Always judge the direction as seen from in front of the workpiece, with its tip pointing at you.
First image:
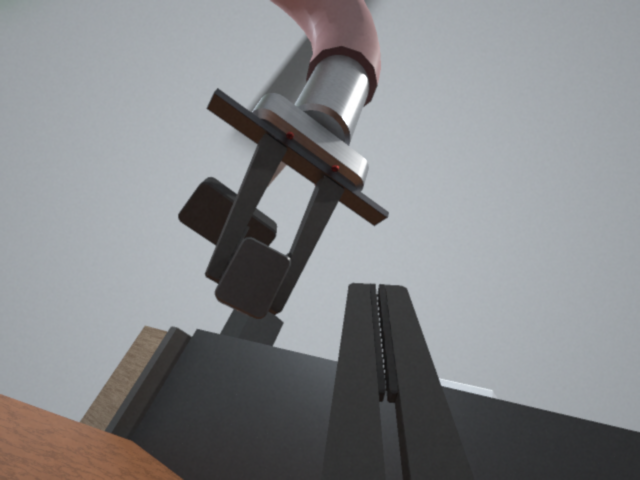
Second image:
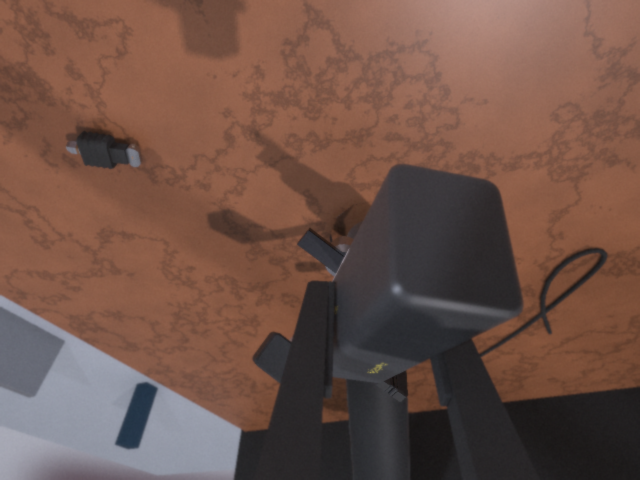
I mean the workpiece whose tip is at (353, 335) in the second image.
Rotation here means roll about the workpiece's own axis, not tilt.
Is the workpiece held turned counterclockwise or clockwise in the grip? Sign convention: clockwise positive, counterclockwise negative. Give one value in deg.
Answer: -2
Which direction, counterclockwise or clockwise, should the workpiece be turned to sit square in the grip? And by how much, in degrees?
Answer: 2° clockwise
